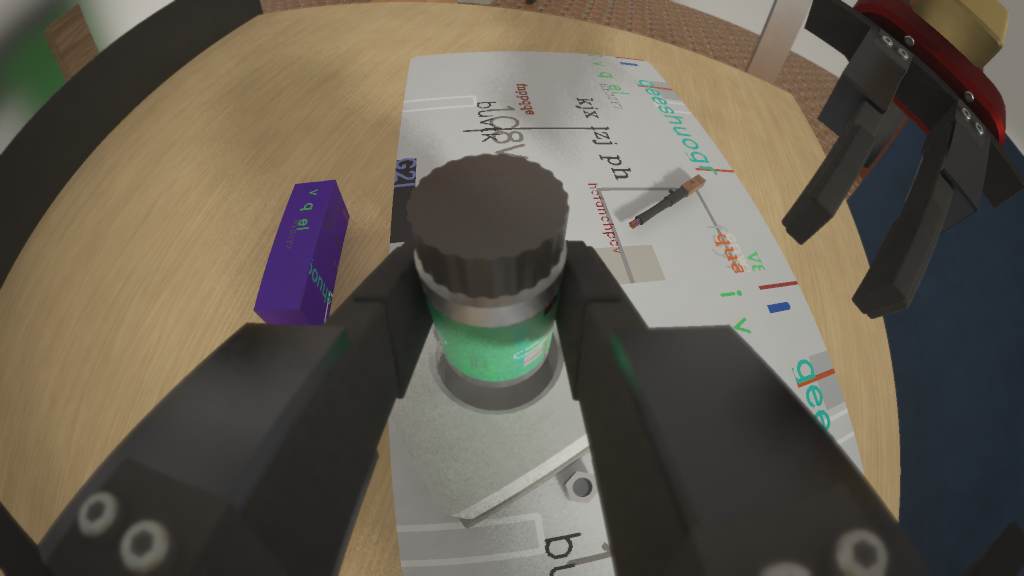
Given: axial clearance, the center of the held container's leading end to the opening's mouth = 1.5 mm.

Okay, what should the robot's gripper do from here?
Shift the held container 2.6 mm toward the viewer. Then guide it straight in.

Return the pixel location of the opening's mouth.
(496, 349)

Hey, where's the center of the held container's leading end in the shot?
(496, 340)

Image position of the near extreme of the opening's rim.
(500, 408)

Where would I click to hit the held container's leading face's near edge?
(499, 384)

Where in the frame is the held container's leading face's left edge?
(449, 343)

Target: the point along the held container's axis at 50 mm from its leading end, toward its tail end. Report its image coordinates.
(489, 233)

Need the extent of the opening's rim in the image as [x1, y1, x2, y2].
[434, 297, 558, 408]

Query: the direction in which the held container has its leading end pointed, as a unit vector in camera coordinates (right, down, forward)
[0.00, 0.59, 0.81]

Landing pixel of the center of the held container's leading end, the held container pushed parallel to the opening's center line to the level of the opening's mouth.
(496, 342)
